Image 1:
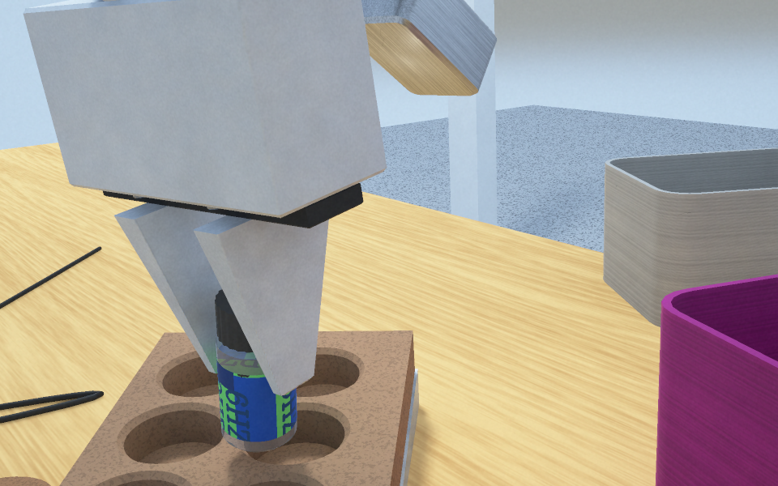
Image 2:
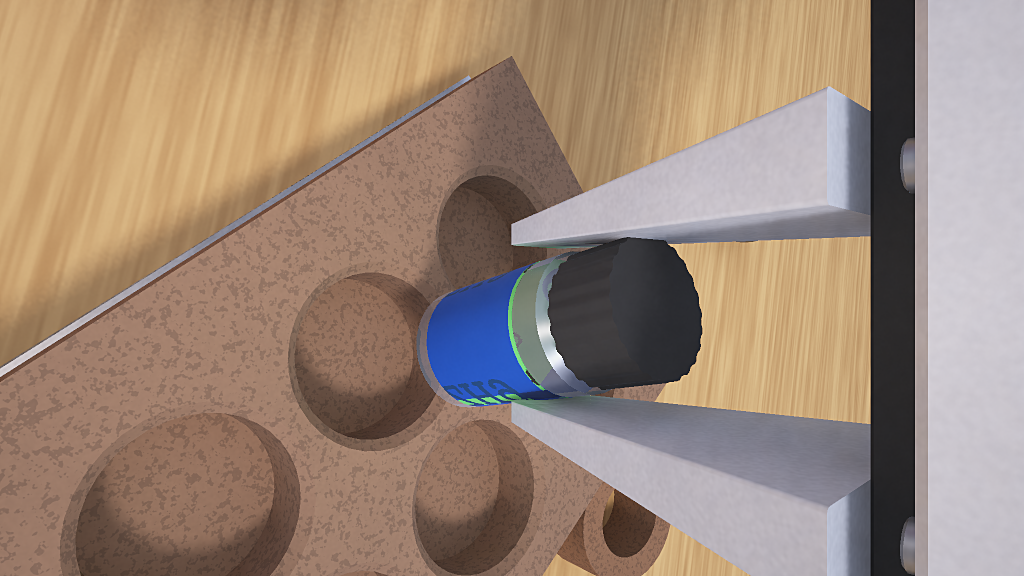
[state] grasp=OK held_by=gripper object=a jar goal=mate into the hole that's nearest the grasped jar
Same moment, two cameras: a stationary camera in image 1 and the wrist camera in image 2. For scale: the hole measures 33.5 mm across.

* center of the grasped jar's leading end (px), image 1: (259, 432)
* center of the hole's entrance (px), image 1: (294, 431)
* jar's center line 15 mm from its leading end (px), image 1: (257, 393)
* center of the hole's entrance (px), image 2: (381, 354)
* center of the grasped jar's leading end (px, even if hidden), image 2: (460, 349)
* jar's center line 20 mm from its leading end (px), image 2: (525, 335)
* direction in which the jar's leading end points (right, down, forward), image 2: [-0.65, 0.20, 0.73]
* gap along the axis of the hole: 7 mm
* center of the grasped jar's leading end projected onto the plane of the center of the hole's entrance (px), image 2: (440, 349)
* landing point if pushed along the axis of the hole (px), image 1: (262, 451)
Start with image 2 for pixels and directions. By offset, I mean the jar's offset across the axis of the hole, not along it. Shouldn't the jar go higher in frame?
No
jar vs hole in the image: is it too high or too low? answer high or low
high
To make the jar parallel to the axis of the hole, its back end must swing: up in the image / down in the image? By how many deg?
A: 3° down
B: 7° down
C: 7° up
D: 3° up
B
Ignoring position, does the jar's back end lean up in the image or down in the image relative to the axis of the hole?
up
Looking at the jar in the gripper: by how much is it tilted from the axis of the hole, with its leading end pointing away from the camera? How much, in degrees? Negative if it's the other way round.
-1
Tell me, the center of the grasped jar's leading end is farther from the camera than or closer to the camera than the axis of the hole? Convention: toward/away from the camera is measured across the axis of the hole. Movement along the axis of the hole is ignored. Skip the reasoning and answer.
farther
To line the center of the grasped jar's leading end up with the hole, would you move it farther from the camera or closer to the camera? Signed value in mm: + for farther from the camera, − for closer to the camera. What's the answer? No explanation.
-14
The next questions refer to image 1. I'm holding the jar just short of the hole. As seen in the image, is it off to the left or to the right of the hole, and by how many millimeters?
To the left, 11 mm
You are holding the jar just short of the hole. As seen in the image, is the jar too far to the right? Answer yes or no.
No
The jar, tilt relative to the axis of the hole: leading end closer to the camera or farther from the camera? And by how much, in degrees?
6° farther
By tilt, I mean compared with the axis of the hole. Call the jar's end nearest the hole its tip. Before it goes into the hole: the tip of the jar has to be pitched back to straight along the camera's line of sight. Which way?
Toward the lens
